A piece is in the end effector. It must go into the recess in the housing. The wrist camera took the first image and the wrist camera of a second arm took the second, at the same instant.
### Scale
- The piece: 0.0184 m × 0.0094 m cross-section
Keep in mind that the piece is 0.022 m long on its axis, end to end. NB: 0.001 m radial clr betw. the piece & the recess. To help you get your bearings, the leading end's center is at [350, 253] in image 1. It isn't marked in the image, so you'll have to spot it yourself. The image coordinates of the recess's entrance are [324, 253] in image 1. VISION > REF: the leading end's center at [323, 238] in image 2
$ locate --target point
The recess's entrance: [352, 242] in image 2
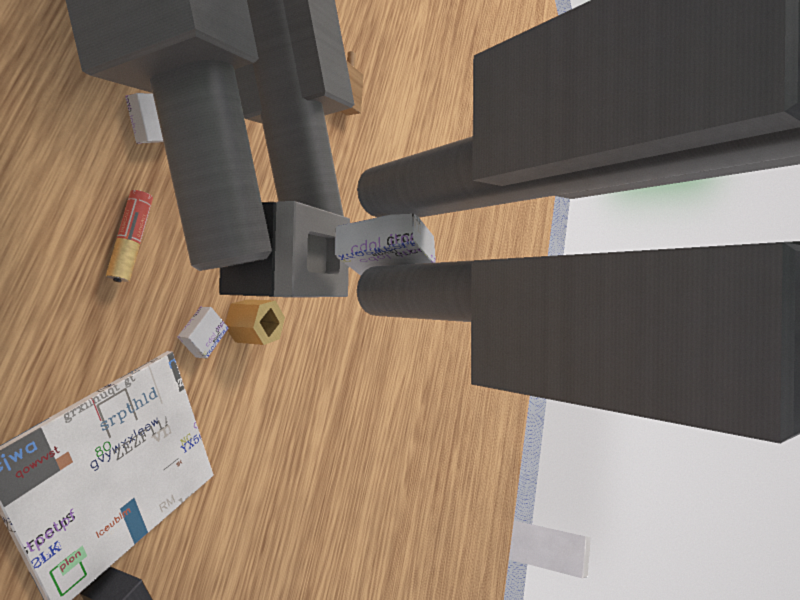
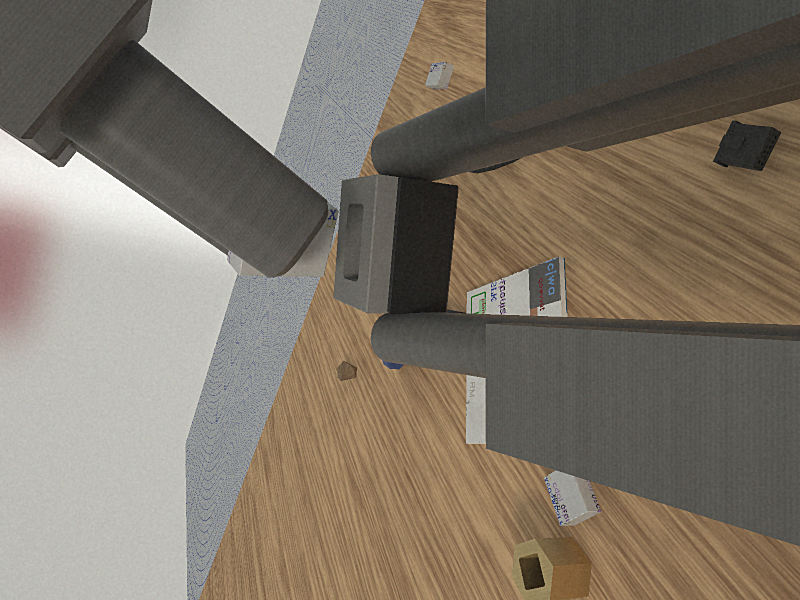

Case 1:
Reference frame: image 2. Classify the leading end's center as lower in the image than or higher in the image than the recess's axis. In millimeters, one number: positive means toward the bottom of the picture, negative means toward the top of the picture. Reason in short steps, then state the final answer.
Leading end at [323, 238], recess at [352, 242]
Gap along the axis ≈ 8.3 mm
Pushed straight in, it lands at [353, 240]
Its miss has a component of 1.6 px toward the top of the picture
Scale that way ≈ 3.77 px/mm
Offset = 1.6 / 3.77 = 0.4 mm
Answer: -0.4

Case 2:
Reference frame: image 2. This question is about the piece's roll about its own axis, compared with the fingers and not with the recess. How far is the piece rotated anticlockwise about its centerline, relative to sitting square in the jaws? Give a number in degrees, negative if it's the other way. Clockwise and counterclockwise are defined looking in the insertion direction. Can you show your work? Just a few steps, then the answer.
Across its leading end, its midline runs from [316, 270] to [330, 204]
Square in the fingers, that would run from [321, 273] to [325, 202]
So it's rolled about 18° clockwise
Answer: -18

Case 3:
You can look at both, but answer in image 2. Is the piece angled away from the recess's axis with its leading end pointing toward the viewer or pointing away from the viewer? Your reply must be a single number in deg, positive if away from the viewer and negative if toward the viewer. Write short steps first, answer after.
If it were straight, the piece would be seen about 72° from end-on
It's seen about 61° from end-on
Its rear end leans 72 - 61 = 11° toward the viewer, so its leading end points away from the viewer
Answer: +11

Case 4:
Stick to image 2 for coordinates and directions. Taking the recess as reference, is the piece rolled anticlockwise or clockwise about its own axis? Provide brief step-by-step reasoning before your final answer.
Across its leading end, its midline runs from [316, 270] to [330, 204]
Matched to the recess, that would run from [321, 273] to [325, 202]
So it's rolled about 18° clockwise
Answer: Clockwise
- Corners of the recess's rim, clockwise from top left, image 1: [307, 230], [340, 237], [339, 274], [306, 272]
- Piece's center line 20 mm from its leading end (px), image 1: [416, 240]
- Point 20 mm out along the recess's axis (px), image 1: [389, 254]
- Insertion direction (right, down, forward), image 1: [-0.94, -0.03, 0.33]
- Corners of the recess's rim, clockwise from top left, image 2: [348, 203], [364, 203], [357, 282], [342, 277]
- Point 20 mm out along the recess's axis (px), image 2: [278, 236]
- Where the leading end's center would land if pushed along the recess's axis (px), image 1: [324, 253]
